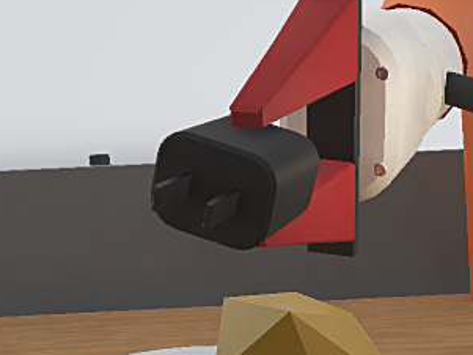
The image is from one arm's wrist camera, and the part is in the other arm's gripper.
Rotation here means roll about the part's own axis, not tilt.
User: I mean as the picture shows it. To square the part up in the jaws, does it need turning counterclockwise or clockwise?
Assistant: Counterclockwise
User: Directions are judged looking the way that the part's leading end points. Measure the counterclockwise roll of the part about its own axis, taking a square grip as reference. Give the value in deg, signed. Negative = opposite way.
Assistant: 12.2
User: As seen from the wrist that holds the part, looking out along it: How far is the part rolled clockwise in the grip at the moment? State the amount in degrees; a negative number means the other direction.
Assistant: -12.2
